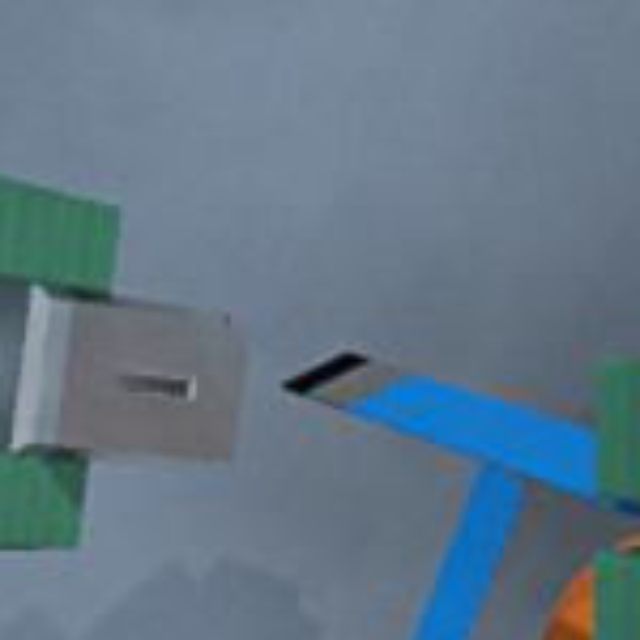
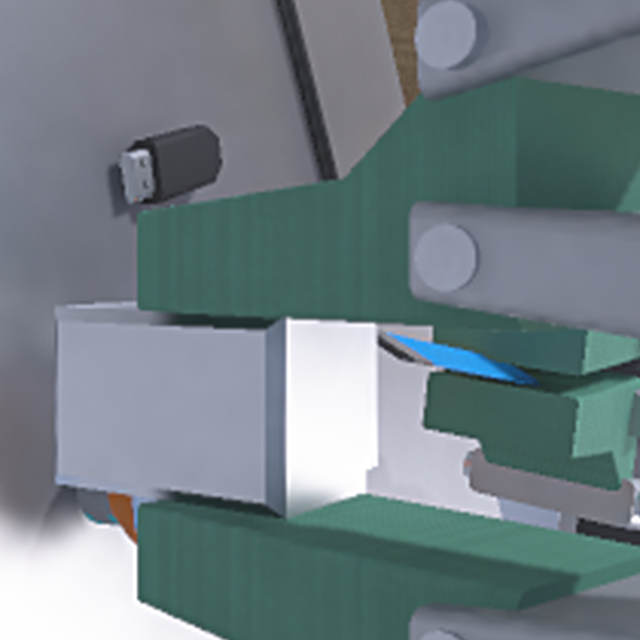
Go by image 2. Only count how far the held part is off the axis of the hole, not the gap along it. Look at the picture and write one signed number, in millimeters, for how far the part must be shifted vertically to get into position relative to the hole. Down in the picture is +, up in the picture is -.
+3.0 mm
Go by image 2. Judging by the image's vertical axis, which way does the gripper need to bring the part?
Down
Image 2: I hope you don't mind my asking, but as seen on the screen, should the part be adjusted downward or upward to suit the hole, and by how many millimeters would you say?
Downward, 3.0 mm
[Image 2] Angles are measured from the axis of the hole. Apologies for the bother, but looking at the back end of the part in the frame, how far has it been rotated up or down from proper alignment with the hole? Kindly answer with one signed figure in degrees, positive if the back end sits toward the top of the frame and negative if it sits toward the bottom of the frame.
-7.8°
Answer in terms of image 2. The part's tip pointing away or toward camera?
toward
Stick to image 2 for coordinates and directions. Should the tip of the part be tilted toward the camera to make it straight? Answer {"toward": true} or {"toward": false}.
{"toward": false}
